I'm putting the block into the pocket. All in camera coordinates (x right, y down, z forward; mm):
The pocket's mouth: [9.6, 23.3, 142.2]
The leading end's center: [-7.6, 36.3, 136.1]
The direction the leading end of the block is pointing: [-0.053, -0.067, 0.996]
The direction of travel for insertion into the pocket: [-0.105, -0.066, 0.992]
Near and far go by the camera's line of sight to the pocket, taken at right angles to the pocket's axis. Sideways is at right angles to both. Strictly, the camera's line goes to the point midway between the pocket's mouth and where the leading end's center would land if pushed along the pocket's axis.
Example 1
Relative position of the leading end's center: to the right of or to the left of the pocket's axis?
left

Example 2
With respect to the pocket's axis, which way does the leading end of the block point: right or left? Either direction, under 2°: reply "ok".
right

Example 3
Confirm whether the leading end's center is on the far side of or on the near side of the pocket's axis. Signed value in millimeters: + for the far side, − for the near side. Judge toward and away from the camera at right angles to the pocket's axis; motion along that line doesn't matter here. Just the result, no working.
5
